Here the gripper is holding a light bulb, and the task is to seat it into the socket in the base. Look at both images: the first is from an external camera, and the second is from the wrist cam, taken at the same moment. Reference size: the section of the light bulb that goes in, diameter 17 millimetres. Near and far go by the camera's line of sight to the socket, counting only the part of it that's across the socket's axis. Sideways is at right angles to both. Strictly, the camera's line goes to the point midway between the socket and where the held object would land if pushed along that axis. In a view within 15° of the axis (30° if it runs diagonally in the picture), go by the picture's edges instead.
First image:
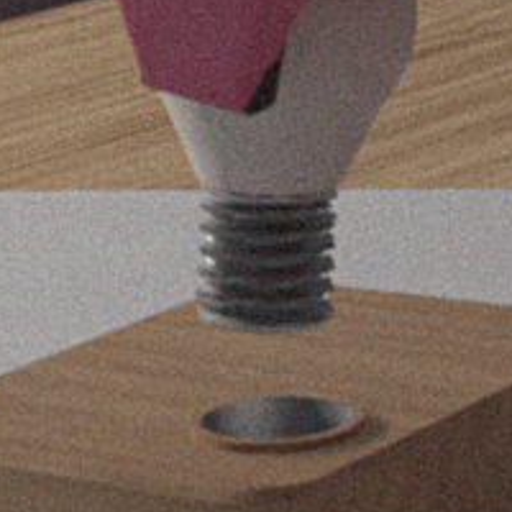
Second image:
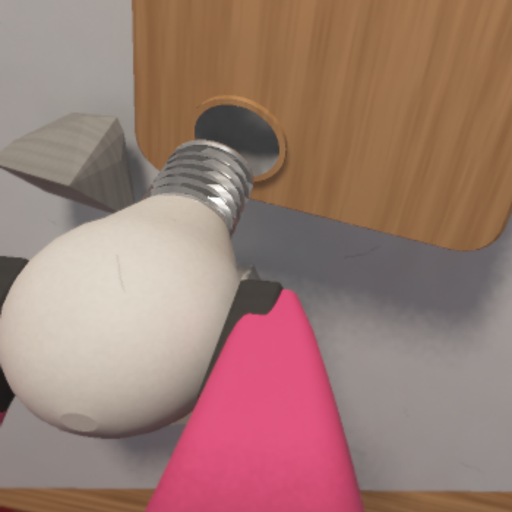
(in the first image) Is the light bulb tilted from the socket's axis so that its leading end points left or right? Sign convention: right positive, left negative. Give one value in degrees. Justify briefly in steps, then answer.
Leading end at (264,317)
20 mm back along its center line: (270,155)
If it were straight, that would be at (254,156)
The difference has a component of 15.9 px right
At about 8.42 px/mm, that's 15.9 / 8.42 = 1.9 mm
Its back end leans asin(1.9 / 20) = 5° that way, so its leading end points left
So: -5
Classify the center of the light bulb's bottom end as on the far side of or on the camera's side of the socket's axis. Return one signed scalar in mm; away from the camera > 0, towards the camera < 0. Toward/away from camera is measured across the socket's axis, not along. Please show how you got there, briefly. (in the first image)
The first image: leading end at (264,317), socket at (276,417)
The second image: leading end at (213,171), socket at (237,142)
Let g be the gap along the axis, d the offset away from the first image's camera, and s the offset to the right in the first image
s ≈ -0.7 mm
In the first image it looks 12.1 mm out along the axis: 0.96 g + 0.28 d = 12.1
In the second image it looks 7.4 mm out along the axis: 0.62 g - 0.67 d + 0.41 s = 7.4
Solving: g = 12.6 mm, d = 0.1 mm
So: 0.1
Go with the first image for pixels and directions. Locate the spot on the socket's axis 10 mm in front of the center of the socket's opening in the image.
(271,338)
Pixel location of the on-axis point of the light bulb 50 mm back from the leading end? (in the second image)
(92,397)
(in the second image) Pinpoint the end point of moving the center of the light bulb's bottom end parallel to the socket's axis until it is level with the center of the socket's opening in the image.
(235,139)
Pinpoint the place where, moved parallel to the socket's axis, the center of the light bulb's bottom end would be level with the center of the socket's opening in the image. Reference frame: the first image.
(270,417)
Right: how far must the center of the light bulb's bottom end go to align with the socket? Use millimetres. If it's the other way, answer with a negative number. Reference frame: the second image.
0.5
